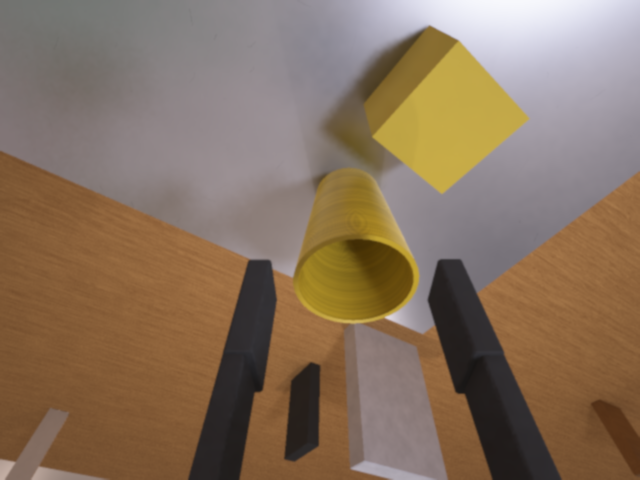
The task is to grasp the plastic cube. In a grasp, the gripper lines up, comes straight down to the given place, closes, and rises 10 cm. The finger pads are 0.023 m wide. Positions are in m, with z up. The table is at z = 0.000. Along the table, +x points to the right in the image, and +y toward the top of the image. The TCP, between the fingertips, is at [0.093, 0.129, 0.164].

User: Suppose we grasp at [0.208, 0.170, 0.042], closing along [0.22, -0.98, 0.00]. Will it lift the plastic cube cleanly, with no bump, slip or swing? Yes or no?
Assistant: No
